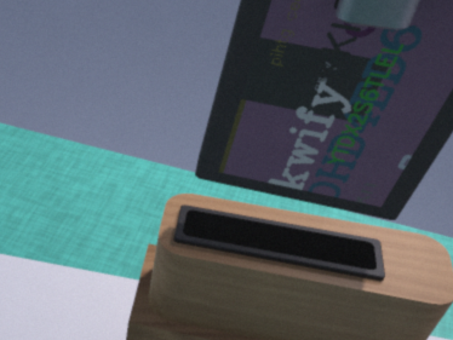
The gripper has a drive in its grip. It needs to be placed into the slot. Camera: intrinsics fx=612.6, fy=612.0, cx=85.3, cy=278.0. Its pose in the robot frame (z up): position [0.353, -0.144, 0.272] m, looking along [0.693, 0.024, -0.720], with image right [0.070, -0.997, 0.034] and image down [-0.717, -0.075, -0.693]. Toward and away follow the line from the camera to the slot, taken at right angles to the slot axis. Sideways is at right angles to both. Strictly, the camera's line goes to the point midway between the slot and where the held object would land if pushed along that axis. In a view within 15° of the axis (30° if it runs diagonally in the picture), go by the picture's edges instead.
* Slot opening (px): [278, 238]
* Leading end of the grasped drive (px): [294, 186]
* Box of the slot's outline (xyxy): [181, 208, 377, 271]
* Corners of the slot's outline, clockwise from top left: [187, 208], [374, 242], [377, 271], [181, 234]
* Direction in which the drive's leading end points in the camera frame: [-0.07, 0.64, 0.77]
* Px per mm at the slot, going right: 2.8
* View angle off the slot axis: 51°
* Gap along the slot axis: 22.2 mm
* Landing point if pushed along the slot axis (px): [278, 233]
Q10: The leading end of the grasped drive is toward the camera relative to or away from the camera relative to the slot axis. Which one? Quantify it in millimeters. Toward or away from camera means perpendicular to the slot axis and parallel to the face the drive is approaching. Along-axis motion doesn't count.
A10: 3.1 mm away
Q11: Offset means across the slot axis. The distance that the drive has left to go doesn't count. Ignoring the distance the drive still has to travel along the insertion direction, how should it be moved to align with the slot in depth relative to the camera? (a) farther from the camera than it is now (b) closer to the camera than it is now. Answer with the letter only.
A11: b
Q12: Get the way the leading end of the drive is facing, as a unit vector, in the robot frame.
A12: [0.07, 0.04, -1.00]
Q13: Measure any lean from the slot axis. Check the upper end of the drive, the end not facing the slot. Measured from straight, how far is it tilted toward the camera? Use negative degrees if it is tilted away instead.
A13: 3°
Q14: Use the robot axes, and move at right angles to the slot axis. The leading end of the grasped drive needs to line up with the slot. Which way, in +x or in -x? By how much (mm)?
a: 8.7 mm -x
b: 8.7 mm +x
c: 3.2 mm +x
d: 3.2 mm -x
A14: d
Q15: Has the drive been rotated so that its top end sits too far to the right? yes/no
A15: yes
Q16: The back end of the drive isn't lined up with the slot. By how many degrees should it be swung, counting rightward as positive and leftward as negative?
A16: -4°
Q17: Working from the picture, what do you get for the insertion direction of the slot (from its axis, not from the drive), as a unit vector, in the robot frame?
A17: [0.00, 0.00, -1.00]
